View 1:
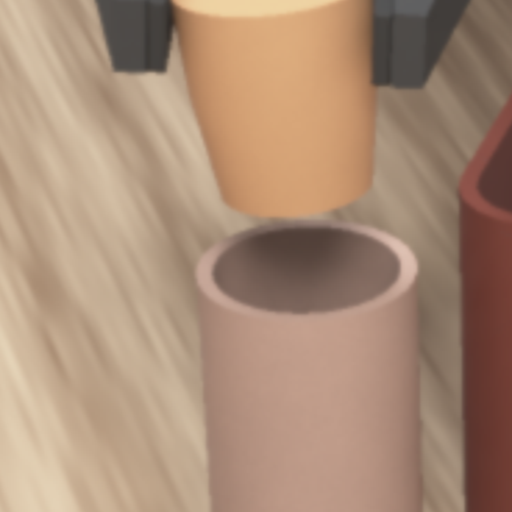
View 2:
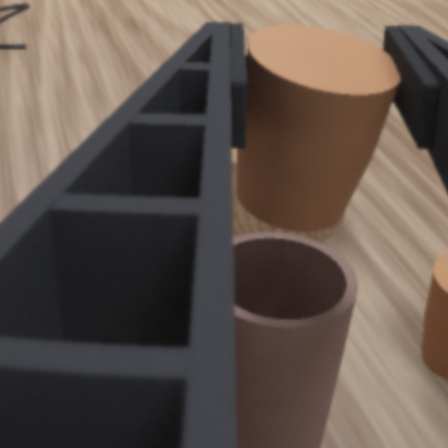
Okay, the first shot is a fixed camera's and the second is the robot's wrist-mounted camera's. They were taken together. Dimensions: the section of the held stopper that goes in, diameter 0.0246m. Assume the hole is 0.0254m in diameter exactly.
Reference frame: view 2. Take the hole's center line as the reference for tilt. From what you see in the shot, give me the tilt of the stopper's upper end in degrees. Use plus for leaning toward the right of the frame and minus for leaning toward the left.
5.2°

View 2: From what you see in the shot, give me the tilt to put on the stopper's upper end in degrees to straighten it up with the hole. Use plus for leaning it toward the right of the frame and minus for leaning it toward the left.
-5.2°

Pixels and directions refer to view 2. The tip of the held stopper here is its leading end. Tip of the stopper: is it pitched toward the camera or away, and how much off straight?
Away, 2.6°

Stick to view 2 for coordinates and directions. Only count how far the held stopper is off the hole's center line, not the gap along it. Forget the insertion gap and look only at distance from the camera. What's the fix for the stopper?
Move it toward the camera.

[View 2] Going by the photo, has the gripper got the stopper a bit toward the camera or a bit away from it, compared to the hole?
A bit away from the camera, 4.4 mm.

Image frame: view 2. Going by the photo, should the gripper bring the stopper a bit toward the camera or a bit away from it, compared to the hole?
A bit toward the camera, 4.4 mm.
